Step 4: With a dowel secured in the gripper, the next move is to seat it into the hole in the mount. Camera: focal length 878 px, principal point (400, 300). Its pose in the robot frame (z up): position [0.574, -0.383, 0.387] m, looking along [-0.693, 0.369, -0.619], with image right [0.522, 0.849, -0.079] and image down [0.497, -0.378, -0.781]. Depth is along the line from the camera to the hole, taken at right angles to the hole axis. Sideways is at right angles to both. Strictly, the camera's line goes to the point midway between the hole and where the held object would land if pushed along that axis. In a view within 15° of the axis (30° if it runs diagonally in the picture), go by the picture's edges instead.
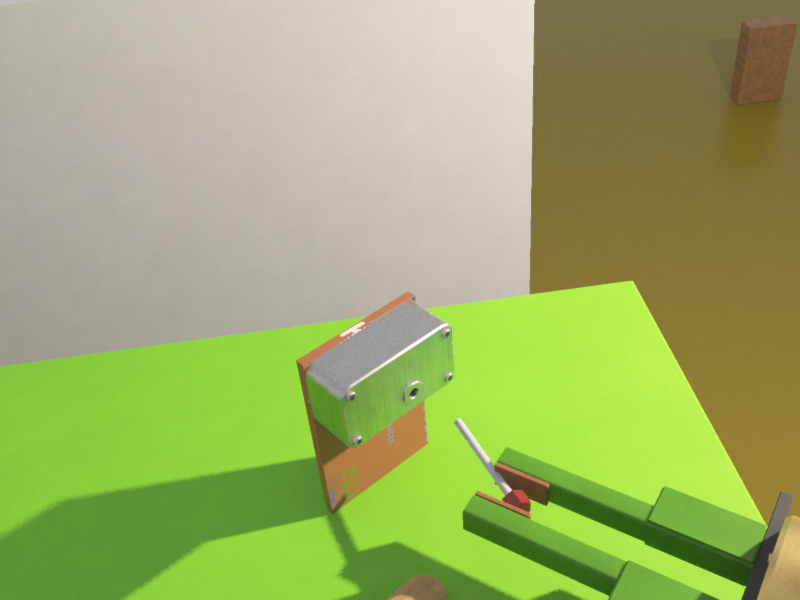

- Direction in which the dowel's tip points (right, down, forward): [-0.40, -0.54, 0.74]
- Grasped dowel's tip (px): (457, 421)
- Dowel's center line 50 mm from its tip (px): (504, 487)
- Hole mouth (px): (414, 393)
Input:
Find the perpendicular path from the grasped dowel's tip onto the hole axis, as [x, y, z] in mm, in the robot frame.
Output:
[4.3, -23.6, 35.0]
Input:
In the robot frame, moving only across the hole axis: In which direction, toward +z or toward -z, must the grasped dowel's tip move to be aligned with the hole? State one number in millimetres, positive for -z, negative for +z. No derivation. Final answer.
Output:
-35
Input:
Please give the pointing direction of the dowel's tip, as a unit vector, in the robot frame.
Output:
[-0.99, 0.13, -0.01]
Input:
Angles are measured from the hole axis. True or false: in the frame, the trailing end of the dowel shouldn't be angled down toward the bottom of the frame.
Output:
True
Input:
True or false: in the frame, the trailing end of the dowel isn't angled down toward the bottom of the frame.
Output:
False
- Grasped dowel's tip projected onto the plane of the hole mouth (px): (451, 417)
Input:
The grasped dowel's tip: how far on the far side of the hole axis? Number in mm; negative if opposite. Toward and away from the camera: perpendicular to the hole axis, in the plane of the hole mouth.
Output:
42
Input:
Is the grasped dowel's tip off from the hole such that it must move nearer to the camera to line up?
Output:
Yes
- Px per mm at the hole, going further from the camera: 1.1
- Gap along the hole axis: 5 mm
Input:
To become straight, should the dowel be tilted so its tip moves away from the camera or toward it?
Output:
It should be tilted so its tip moves toward the camera.
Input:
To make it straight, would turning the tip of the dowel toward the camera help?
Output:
Yes
